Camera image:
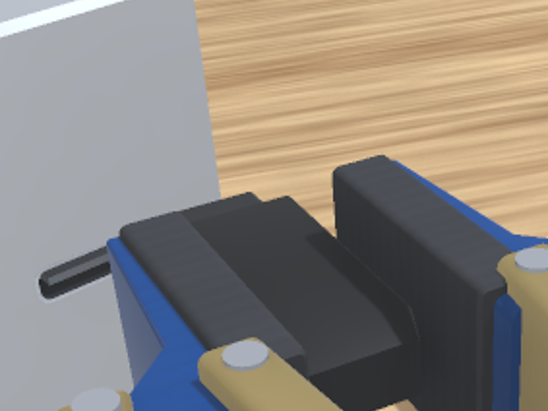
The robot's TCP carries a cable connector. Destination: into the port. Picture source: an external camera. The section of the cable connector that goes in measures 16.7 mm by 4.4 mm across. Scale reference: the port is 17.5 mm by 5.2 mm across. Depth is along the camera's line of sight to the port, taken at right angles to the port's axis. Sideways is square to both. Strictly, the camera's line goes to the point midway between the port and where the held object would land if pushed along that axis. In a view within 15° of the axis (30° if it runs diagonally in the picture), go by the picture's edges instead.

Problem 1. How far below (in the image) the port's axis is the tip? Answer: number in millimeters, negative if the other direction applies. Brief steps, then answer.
Tip at (203, 217), port at (88, 268)
Gap along the axis ≈ 23.6 mm
Pushed straight in, it lands at (118, 166)
Its miss has a component of 101.1 px up in the image
Scale that way ≈ 6.32 px/mm
Offset = 101.1 / 6.32 = 16.0 mm
Answer: -16.0

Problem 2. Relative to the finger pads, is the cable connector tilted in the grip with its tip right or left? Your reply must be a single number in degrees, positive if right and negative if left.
0

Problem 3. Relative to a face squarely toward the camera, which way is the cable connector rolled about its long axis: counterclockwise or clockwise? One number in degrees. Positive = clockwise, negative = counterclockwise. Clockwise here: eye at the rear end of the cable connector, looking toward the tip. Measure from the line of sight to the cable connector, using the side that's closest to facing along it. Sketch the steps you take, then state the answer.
Across its tip, its midline runs from (149, 232) to (256, 202)
Square to the camera, that would run from (161, 257) to (246, 178)
So it's rolled about 31° clockwise
Answer: 31

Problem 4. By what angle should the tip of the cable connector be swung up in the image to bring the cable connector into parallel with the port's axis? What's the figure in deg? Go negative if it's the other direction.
-9

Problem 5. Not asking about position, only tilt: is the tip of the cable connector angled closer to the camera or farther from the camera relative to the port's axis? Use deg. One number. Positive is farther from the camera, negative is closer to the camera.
8

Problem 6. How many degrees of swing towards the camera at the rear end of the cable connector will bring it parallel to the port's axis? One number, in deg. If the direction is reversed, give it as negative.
-8
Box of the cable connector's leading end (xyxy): [149, 191, 256, 243]
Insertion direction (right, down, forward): [-0.65, -0.42, 0.63]
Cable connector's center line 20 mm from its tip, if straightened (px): (288, 267)
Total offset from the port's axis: 17.0 mm
